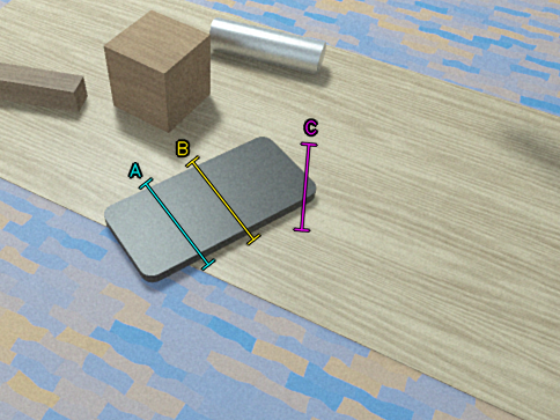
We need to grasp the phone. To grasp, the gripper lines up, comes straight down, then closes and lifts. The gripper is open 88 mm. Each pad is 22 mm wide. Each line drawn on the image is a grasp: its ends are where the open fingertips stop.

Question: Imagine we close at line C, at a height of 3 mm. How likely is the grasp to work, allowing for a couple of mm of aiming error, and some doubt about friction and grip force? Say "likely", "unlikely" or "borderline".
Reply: unlikely
